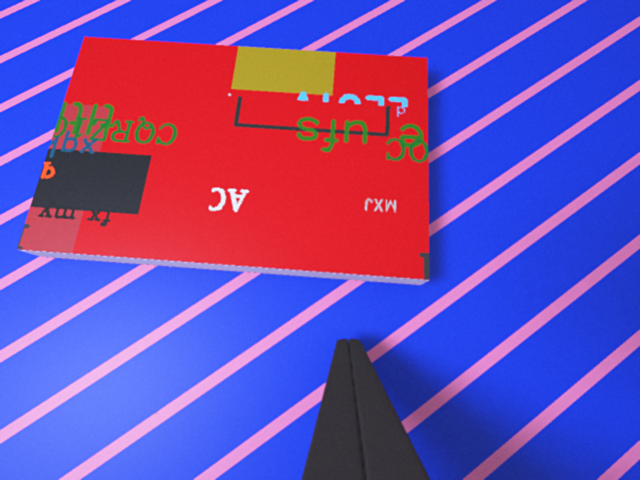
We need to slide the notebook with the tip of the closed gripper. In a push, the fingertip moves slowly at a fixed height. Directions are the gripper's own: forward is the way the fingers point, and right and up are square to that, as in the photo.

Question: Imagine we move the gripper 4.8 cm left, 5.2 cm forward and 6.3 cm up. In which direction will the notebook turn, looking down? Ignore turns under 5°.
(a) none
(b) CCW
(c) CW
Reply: a
